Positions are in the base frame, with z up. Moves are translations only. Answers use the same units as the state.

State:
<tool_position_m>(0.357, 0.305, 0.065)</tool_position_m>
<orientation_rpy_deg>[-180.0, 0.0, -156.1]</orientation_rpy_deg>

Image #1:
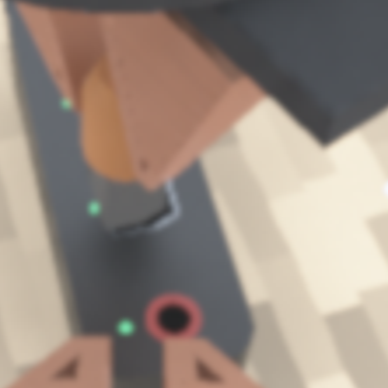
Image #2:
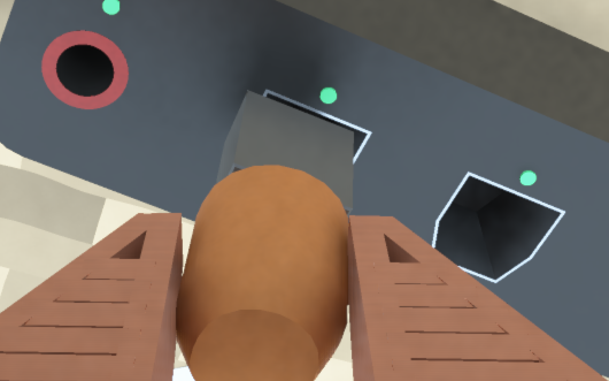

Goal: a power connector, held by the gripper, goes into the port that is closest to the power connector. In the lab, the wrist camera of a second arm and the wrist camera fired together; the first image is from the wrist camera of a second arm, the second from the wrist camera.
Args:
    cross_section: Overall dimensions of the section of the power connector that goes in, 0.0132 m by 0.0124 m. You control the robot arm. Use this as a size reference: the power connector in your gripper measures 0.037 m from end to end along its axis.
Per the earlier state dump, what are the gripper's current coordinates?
(0.357, 0.305, 0.065)
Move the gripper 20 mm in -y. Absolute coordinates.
(0.357, 0.285, 0.065)
